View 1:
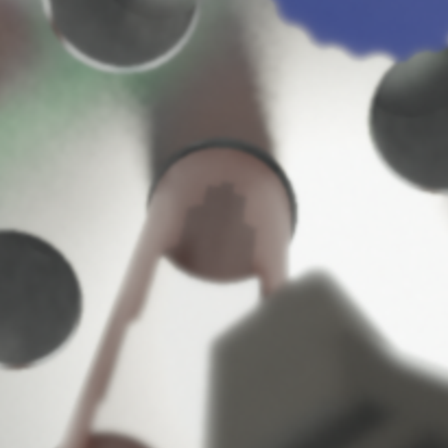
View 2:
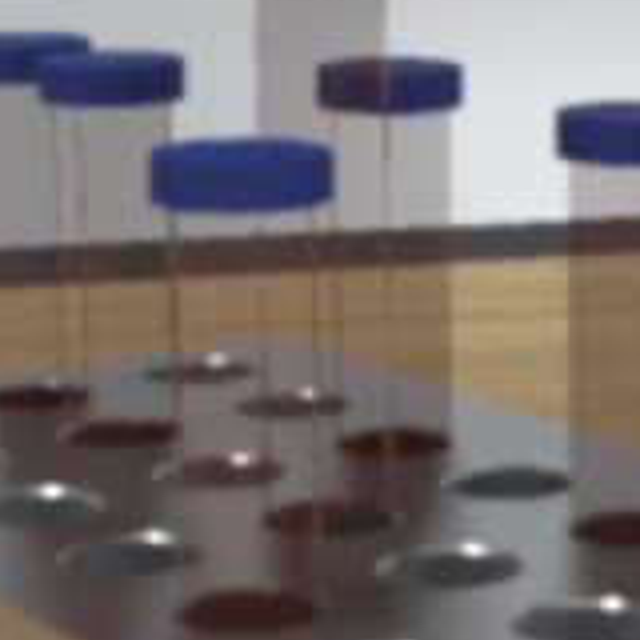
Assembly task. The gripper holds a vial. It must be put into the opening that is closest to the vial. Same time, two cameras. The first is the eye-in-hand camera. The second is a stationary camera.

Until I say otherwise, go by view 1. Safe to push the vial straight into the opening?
Yes. It's lined up and straight, so guide it straight in.
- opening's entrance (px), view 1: (222, 212)
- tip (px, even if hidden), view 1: (220, 213)
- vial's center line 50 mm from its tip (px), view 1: (185, 409)
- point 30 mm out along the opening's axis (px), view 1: (205, 309)
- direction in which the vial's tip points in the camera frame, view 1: [0.05, -0.24, 0.97]
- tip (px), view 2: (328, 515)
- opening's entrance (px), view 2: (329, 517)
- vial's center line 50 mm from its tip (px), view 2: (321, 81)
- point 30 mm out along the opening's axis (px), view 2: (325, 260)
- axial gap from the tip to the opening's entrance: 0.2 mm
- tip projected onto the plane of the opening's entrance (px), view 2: (328, 517)
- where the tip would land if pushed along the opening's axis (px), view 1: (220, 213)
